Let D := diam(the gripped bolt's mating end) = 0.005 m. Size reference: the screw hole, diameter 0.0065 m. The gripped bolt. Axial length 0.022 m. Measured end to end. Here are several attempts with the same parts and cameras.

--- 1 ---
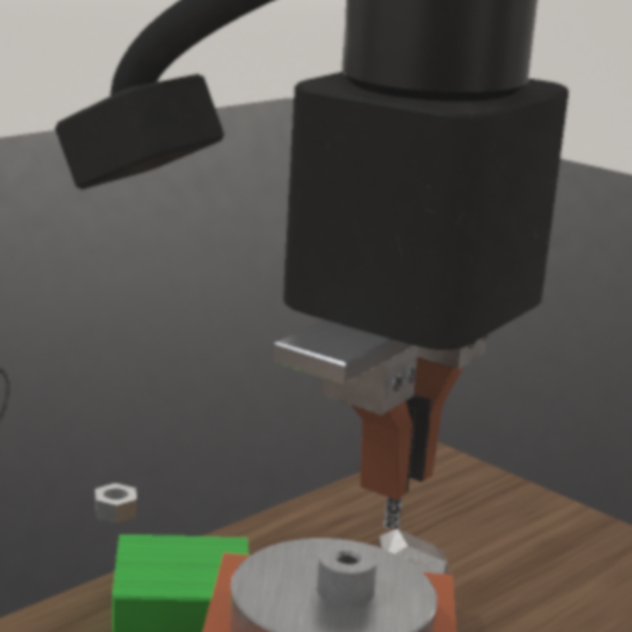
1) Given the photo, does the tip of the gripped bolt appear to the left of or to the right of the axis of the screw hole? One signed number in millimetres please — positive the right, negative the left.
12.8
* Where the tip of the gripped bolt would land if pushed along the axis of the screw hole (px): (388, 560)
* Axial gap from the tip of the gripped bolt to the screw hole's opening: 11.9 mm

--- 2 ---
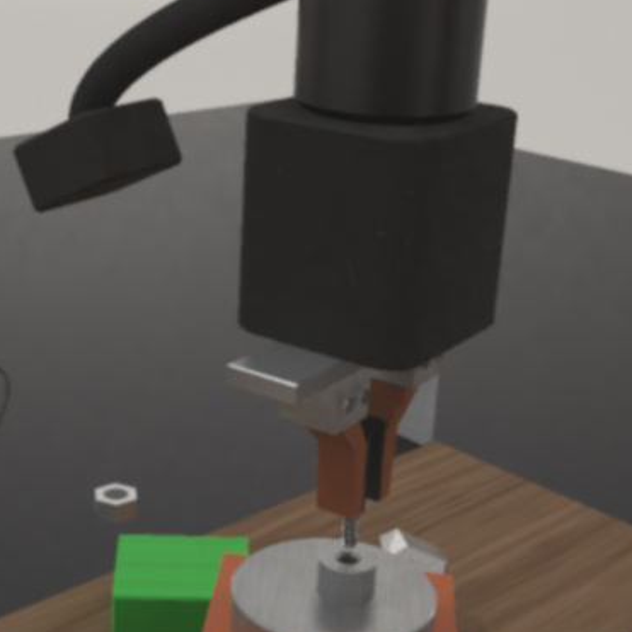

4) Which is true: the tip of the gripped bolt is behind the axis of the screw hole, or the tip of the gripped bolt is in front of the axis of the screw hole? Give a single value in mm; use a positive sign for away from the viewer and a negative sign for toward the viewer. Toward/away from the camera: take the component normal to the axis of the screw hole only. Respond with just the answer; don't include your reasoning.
0.0

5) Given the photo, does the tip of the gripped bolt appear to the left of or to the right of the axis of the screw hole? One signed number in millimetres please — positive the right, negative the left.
0.0
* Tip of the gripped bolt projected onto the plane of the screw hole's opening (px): (348, 557)
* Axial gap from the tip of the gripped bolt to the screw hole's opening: 4.4 mm
